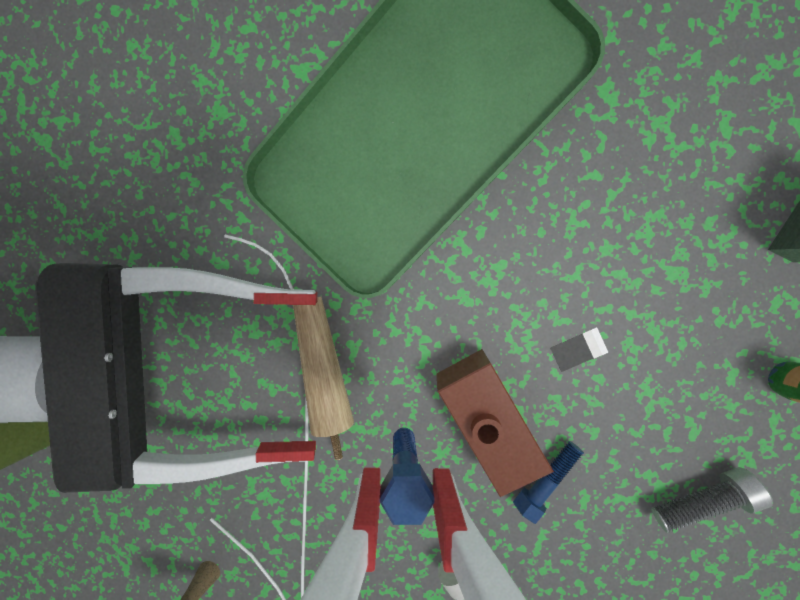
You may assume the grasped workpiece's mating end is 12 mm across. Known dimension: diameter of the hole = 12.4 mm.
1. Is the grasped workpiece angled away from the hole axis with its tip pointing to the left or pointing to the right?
left
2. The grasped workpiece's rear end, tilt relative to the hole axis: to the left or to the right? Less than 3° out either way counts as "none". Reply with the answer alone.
right
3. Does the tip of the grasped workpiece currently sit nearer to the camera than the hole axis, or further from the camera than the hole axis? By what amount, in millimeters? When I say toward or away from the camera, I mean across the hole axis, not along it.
13.3 mm nearer
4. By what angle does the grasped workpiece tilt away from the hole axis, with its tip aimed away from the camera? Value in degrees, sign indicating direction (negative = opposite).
4
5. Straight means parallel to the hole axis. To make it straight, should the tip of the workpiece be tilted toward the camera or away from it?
The tip should be tilted 4° toward the camera.
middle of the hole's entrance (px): (488, 434)
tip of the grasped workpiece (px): (403, 437)
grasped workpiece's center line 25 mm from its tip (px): (405, 459)
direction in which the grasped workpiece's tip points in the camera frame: [-0.01, -0.03, 1.00]
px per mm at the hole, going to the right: 1.7
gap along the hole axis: 23.6 mm
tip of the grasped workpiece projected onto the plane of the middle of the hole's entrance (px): (406, 418)
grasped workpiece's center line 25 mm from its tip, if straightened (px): (400, 463)
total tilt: 7°
